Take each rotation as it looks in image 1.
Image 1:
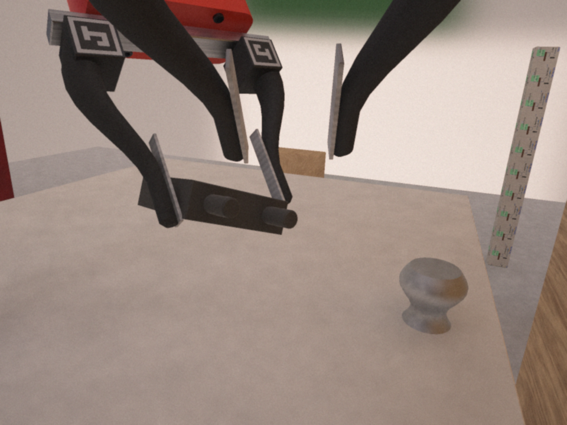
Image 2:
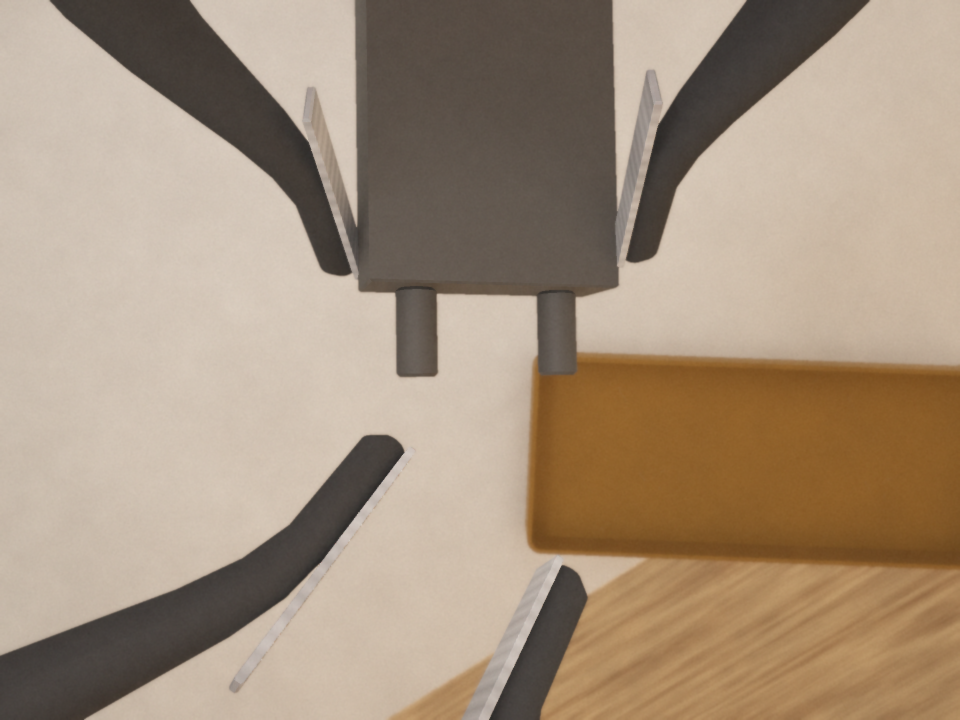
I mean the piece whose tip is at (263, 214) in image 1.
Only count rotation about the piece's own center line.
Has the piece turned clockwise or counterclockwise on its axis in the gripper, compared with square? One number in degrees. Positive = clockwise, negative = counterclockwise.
18
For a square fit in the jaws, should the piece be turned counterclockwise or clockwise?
Counterclockwise
